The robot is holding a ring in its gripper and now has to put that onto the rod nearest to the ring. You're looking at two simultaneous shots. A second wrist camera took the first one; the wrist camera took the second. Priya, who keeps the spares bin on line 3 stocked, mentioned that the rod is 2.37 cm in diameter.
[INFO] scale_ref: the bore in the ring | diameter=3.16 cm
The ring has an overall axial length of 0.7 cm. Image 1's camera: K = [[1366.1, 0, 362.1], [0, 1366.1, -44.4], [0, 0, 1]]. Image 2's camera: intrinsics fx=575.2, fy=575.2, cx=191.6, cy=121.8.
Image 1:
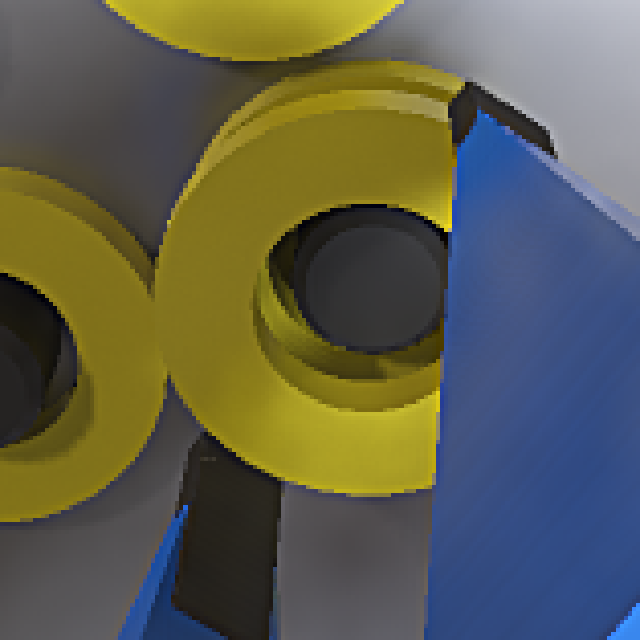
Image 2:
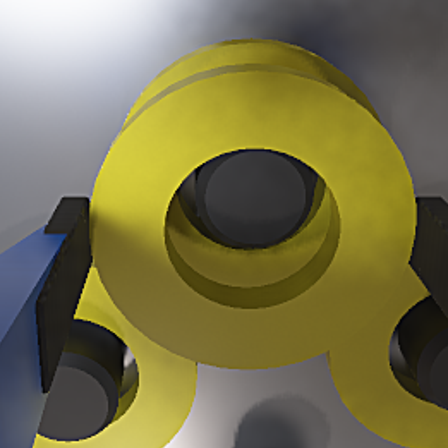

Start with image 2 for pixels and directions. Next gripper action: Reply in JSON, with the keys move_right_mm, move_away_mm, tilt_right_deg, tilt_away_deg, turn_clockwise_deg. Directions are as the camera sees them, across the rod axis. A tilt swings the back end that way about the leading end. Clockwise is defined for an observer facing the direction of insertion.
{"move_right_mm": 2.1, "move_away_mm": -1.6, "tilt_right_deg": 0, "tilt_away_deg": 0, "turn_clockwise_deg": 0}
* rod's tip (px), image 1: x=373, y=288
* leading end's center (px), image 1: x=367, y=282
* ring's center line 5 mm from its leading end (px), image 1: x=367, y=300
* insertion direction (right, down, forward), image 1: [0.00, -0.27, 0.96]
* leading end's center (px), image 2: x=248, y=214
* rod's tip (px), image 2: x=255, y=198
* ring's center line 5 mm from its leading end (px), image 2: x=250, y=226
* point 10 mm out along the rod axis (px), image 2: x=261, y=220
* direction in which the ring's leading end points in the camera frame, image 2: [0.00, -0.27, 0.96]
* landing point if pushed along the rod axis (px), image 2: x=246, y=208
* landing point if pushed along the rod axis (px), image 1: x=367, y=272
